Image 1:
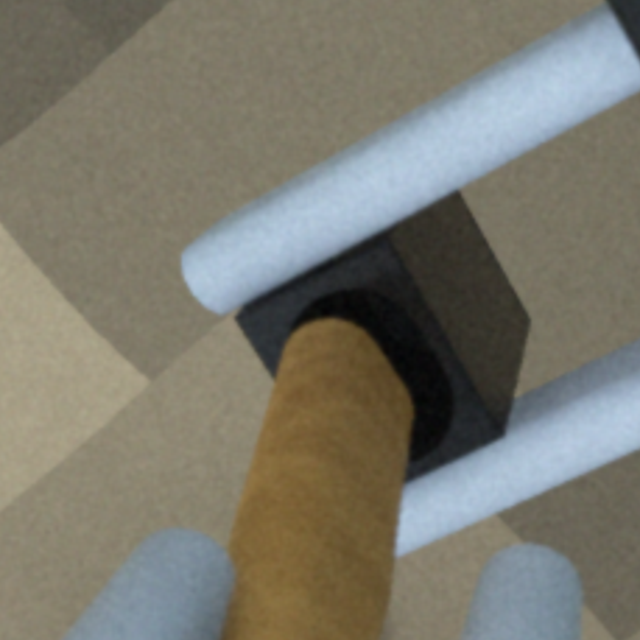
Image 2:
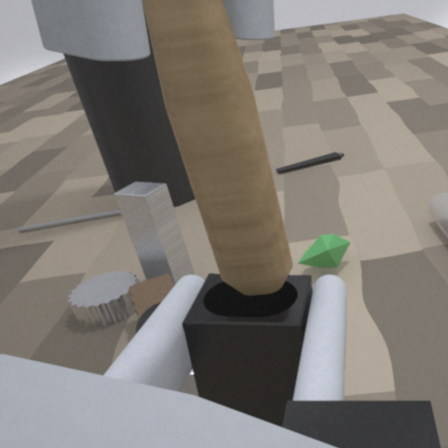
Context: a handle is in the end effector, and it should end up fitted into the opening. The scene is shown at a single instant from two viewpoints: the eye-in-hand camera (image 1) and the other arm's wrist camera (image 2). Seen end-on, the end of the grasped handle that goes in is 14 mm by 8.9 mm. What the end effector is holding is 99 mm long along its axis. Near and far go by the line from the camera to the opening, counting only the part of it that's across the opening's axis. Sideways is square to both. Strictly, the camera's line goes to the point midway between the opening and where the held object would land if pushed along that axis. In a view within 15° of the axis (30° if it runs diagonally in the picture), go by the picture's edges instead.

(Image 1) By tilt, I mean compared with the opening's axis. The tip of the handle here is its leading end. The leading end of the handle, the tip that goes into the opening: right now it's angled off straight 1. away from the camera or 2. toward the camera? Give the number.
2
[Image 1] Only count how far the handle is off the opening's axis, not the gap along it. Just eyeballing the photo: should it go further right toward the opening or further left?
It should go further right.
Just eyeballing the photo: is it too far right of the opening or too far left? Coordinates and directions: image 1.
It's too far left.
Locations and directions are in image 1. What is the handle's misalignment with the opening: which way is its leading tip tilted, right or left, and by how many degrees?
Left, 6 degrees
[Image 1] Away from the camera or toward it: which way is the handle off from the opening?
toward
